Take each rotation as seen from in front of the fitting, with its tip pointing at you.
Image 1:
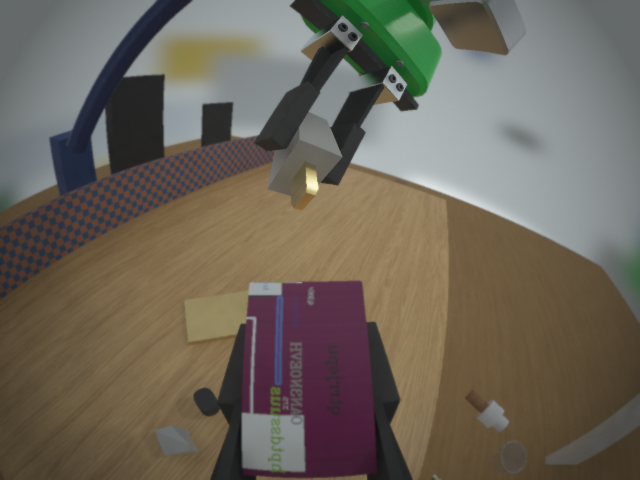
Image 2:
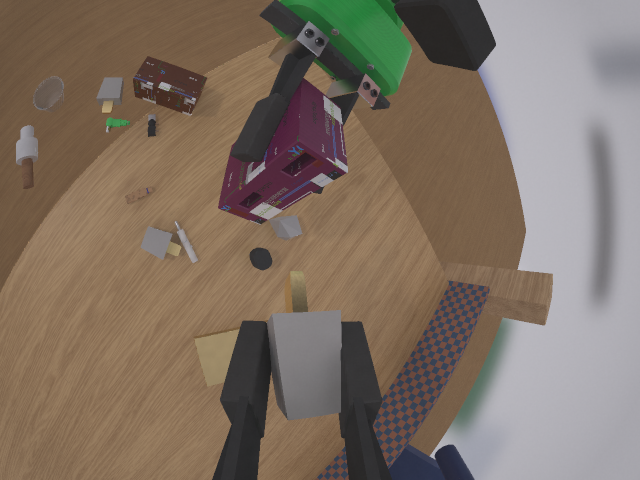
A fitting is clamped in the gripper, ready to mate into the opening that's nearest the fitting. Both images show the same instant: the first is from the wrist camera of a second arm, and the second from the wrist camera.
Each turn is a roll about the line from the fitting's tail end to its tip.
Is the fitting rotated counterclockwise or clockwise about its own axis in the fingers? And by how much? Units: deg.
counterclockwise, 12.9 degrees

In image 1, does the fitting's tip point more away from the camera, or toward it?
toward
